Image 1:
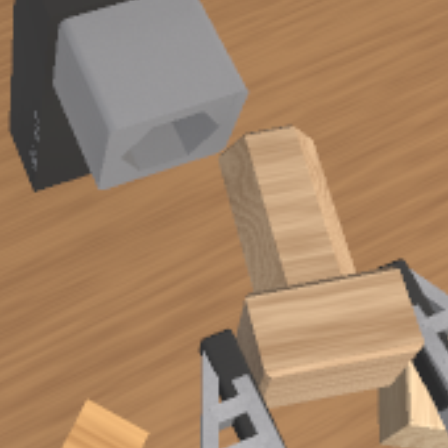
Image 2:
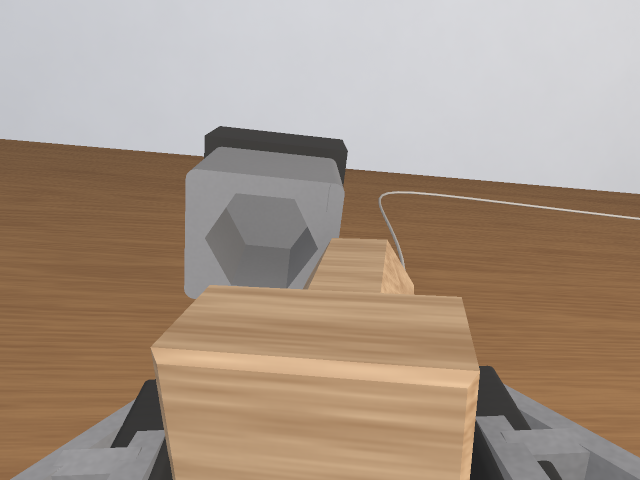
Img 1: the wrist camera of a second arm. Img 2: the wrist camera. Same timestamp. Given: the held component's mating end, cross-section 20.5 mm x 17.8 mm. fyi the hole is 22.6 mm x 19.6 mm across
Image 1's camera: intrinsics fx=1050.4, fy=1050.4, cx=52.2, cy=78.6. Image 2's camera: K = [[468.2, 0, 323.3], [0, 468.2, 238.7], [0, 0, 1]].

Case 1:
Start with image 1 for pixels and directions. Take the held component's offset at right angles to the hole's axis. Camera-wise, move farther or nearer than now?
Nearer

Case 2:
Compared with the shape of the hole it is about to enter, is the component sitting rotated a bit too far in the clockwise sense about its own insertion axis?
No

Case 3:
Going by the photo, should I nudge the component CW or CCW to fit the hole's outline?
Nudge it 8° CW.

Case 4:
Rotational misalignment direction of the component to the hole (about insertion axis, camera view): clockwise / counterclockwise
counterclockwise

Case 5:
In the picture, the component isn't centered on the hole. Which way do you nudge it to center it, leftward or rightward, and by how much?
Leftward, 17 mm

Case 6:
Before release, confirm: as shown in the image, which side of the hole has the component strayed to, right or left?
Right

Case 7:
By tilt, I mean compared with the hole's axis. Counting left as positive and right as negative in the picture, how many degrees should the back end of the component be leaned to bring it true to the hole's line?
-11°

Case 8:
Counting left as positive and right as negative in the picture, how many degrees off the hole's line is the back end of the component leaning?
11°

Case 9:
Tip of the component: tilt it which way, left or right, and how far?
11° to the left

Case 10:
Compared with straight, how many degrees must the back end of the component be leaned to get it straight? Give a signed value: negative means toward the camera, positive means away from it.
+4°

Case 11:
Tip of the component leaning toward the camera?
No

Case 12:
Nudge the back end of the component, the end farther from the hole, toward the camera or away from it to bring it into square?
Away from it
